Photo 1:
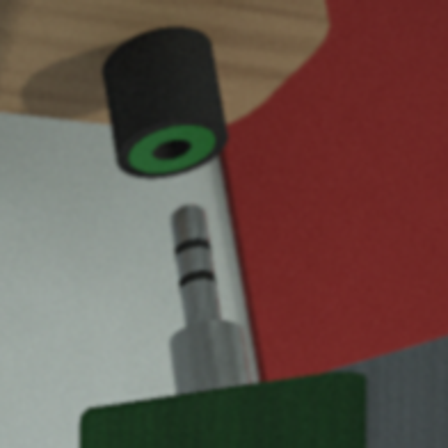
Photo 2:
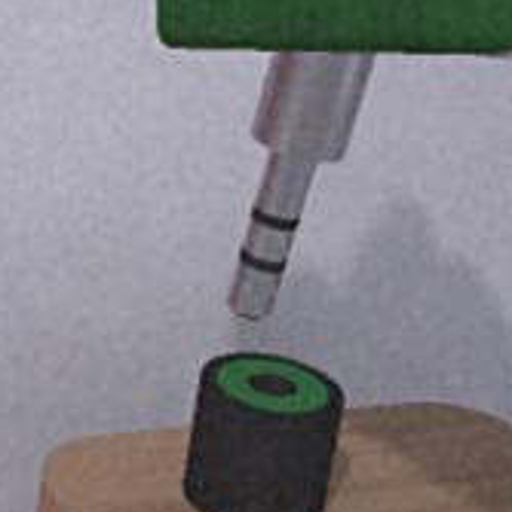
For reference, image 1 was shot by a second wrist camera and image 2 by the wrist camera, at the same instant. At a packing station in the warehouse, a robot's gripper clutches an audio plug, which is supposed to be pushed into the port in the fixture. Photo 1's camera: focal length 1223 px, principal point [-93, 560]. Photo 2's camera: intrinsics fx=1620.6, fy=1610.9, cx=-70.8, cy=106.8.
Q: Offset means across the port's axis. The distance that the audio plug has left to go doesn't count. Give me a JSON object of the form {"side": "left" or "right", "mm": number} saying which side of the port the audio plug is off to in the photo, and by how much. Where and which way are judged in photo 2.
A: {"side": "left", "mm": 2.8}
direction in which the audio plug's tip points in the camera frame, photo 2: [-0.19, 0.92, 0.35]
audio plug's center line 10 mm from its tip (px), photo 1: [200, 300]
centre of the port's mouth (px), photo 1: [171, 149]
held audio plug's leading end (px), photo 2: [246, 311]
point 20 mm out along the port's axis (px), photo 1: [204, 340]
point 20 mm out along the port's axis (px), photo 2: [316, 137]
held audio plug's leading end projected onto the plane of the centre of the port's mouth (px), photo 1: [178, 162]
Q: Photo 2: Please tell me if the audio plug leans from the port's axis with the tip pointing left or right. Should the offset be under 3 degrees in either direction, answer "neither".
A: left
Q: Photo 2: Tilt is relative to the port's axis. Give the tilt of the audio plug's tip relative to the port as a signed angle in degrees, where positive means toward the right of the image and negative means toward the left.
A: -6°
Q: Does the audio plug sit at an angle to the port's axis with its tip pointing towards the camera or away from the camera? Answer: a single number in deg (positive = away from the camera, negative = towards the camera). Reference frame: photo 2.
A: 1
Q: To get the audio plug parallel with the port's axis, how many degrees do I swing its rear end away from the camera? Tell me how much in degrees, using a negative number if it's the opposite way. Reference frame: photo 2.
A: 1
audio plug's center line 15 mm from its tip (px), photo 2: [301, 130]
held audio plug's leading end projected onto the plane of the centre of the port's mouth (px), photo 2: [236, 375]
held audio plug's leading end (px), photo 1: [186, 211]
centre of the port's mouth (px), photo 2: [272, 385]
